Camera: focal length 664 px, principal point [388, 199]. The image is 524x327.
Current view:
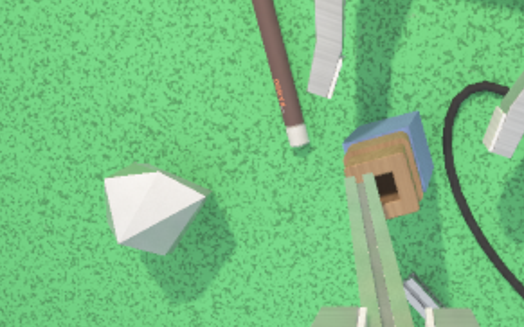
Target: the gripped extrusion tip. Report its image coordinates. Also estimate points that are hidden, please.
[361, 188]
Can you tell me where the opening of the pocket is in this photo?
[381, 189]
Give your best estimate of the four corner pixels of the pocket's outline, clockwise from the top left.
[363, 179], [392, 172], [400, 199], [371, 207]
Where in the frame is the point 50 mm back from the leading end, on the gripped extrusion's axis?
[372, 247]
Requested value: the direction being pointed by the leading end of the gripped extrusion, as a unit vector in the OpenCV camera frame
[-0.10, -0.34, 0.94]
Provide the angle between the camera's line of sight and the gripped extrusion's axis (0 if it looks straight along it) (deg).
19°
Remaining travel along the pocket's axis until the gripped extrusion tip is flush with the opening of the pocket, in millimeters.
Hard to tell from nearly end-on: roughly 0 to 24 mm. A side view would help.
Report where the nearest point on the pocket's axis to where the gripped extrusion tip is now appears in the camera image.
[381, 197]
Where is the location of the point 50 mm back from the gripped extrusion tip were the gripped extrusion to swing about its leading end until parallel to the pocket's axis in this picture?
[350, 229]
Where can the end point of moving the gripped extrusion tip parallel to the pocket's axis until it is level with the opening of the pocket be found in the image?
[362, 181]
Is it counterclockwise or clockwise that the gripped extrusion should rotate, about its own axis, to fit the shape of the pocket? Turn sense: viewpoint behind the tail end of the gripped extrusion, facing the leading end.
Counterclockwise
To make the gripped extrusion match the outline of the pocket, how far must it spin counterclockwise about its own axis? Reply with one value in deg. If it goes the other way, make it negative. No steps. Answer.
6
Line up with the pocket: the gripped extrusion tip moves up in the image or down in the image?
Down
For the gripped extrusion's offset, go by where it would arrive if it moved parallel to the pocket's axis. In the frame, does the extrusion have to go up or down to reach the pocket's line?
It has to go down in the frame.
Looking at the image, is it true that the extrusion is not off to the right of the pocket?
Yes
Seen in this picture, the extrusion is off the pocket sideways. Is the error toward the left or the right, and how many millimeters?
Toward the left, 6.9 mm
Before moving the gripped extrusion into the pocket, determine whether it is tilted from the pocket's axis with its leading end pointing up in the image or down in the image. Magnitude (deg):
Up, 6°
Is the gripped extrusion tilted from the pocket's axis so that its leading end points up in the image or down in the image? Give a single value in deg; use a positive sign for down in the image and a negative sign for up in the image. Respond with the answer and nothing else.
-6
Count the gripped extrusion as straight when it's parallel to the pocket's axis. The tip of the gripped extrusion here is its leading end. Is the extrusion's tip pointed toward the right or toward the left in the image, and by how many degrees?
Toward the left, 7°
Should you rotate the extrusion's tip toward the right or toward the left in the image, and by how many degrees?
Toward the right, 7°
